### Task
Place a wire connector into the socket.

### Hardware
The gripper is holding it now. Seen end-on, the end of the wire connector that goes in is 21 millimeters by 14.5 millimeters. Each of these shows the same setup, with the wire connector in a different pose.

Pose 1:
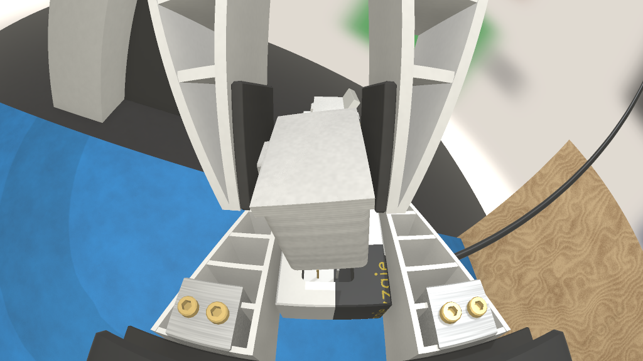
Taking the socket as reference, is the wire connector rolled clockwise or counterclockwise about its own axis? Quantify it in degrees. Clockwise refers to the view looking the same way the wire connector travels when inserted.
0 degrees
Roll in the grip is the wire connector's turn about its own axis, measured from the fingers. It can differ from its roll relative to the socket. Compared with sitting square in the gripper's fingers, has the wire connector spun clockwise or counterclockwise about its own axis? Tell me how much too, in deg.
0 degrees
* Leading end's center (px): (328, 224)
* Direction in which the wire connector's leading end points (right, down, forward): [0.13, 0.72, 0.68]

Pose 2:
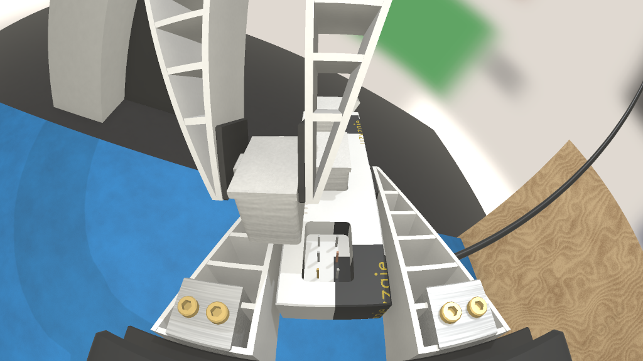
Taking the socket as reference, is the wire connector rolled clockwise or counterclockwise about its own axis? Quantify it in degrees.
0 degrees
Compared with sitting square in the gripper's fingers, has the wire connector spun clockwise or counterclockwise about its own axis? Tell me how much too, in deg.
0 degrees
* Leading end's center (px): (279, 214)
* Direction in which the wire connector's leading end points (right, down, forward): [-0.01, 0.75, 0.66]

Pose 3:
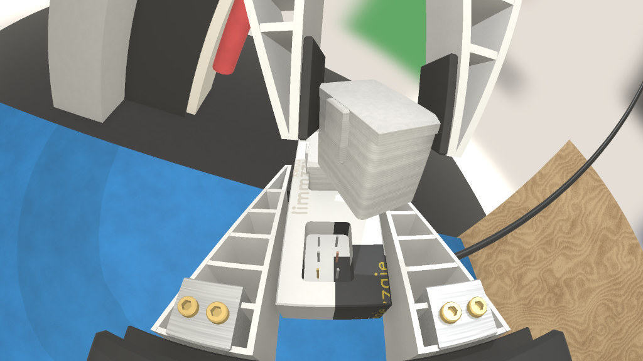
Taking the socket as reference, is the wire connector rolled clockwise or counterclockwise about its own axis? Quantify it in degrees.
Counterclockwise, 25 degrees
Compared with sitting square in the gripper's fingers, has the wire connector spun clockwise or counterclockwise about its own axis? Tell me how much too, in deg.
Counterclockwise, 32 degrees
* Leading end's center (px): (362, 180)
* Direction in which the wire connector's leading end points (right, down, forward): [-0.03, 0.76, 0.65]

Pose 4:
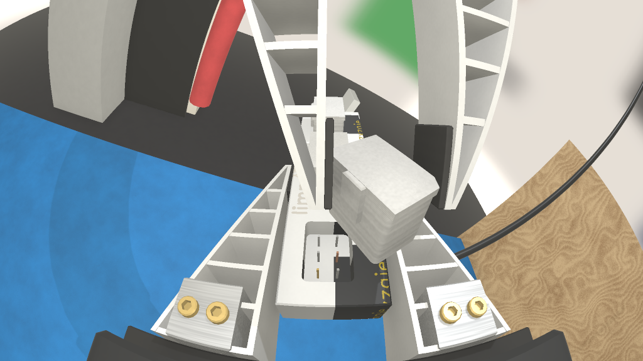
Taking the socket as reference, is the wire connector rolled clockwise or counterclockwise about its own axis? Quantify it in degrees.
Counterclockwise, 32 degrees
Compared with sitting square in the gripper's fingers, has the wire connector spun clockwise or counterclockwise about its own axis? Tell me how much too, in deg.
Counterclockwise, 32 degrees
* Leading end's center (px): (370, 225)
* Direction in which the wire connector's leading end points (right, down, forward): [-0.01, 0.76, 0.65]

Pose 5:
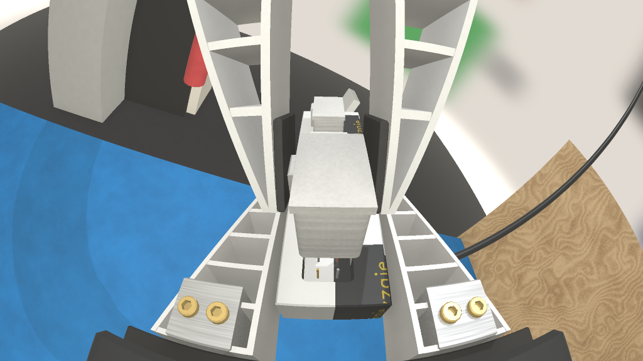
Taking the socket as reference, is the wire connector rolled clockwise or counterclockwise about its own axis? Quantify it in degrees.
0 degrees
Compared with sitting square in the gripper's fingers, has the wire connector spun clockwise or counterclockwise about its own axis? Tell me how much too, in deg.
0 degrees
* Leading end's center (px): (329, 222)
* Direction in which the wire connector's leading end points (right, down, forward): [-0.01, 0.72, 0.69]

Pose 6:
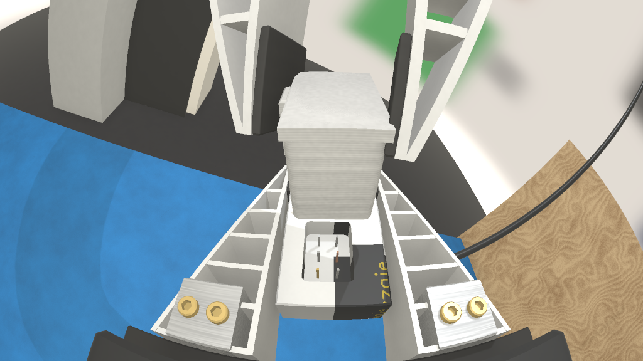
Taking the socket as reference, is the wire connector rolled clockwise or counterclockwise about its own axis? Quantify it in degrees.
0 degrees
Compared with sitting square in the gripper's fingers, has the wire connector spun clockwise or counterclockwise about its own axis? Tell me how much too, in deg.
Counterclockwise, 15 degrees
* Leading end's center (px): (331, 180)
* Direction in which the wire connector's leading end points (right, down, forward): [0.00, 0.72, 0.69]
